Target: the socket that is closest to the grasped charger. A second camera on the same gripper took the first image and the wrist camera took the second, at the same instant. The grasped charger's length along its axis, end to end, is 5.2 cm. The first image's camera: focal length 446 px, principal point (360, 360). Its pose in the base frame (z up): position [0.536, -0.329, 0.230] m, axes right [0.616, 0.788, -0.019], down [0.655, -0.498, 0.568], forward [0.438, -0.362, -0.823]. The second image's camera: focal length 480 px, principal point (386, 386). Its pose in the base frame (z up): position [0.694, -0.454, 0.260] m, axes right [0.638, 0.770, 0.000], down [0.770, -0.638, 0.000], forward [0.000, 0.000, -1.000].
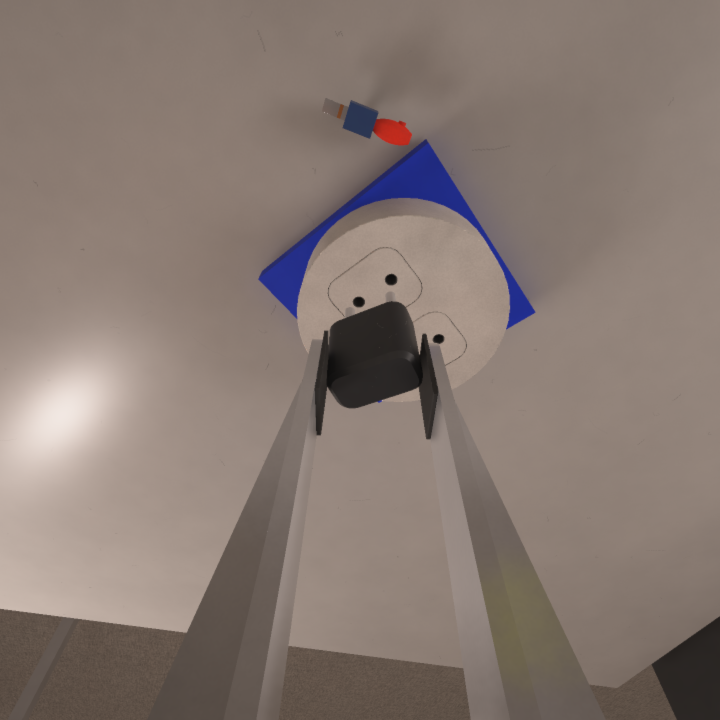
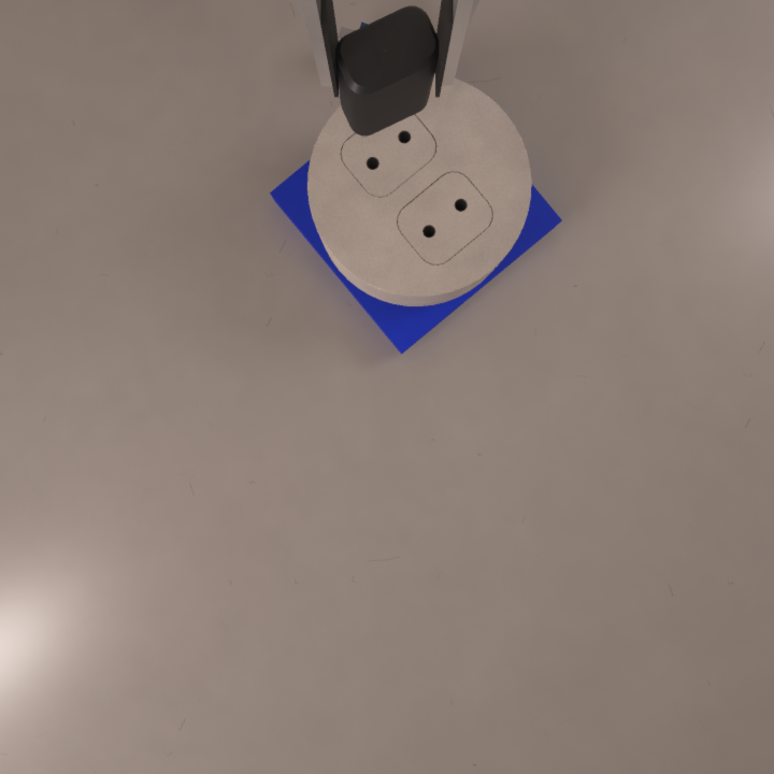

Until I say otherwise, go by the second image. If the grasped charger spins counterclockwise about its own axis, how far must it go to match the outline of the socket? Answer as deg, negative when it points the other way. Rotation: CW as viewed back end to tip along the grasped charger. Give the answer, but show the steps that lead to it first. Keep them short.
Across its tip, its midline runs from (358, 135) to (407, 112)
Matched to the socket, that would run from (362, 141) to (404, 106)
So it's rolled about 14° clockwise
Answer: 14
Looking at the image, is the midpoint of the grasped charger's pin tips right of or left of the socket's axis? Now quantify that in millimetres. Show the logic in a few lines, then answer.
Tip at (383, 123), socket at (388, 150)
Gap along the axis ≈ 17.4 mm
Pushed straight in, it lands at (383, 144)
Its miss has a component of 5.3 px left
Scale that way ≈ 2.17 px/mm
Offset = 5.3 / 2.17 = 2.4 mm
Answer: 2.4 mm left
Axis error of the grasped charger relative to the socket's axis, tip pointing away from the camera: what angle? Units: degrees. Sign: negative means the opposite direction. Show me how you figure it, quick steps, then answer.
If it were straight, the grasped charger would be seen about 29° from end-on
It's seen about 24° from end-on
Its back end leans 29 - 24 = 5° closer to the camera, so its tip points farther from the camera
Answer: 5
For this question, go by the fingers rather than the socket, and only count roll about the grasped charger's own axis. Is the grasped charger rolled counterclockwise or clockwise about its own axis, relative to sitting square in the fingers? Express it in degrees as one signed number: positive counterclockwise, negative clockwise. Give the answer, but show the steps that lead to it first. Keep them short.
Across its tip, its midline runs from (358, 135) to (407, 112)
Square in the fingers, that would run from (355, 123) to (410, 124)
So it's rolled about 25° counterclockwise
Answer: 25
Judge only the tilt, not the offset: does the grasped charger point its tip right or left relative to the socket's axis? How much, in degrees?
2° left
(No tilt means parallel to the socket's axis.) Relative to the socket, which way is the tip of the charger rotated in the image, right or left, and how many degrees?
Left, 2 degrees
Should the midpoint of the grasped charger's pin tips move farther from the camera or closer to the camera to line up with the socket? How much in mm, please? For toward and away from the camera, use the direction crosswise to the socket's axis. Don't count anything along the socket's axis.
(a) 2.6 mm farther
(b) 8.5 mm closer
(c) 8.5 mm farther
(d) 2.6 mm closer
d
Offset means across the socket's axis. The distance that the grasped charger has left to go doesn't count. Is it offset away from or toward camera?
Away
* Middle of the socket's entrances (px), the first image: (374, 291)
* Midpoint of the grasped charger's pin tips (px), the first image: (369, 303)
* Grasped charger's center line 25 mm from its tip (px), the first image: (372, 337)
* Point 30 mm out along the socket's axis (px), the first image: (375, 322)
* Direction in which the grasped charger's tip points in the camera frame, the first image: [-0.02, -0.64, 0.77]
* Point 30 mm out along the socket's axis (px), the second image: (388, 113)
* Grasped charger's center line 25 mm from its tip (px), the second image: (385, 92)
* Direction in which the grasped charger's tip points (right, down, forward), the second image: [-0.04, -0.08, 1.00]
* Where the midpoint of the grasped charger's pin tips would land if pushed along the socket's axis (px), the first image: (369, 285)
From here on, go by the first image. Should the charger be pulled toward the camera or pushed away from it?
pushed
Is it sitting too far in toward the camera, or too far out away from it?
Too far in toward the camera
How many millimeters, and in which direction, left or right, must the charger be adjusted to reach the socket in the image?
2.3 mm, right
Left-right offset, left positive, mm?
2.3 mm
